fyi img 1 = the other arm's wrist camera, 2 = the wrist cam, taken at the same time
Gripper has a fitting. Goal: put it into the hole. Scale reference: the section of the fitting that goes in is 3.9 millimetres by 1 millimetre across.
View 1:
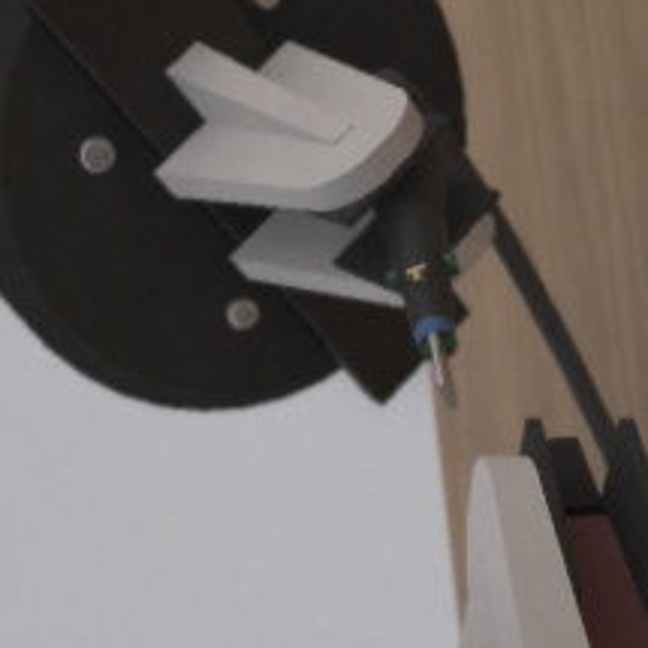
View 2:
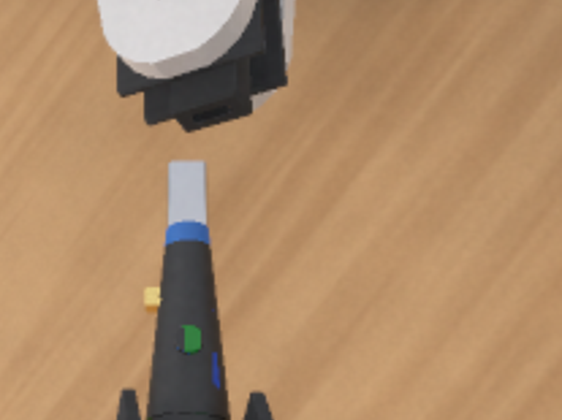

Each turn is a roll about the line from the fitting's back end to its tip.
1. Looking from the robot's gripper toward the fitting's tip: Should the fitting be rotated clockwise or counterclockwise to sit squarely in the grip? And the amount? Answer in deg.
11 deg clockwise
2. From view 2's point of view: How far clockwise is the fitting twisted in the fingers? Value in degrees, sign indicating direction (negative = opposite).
-11
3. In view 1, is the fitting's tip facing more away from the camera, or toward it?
Toward
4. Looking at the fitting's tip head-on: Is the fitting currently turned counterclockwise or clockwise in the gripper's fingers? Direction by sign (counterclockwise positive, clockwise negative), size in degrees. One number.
-11
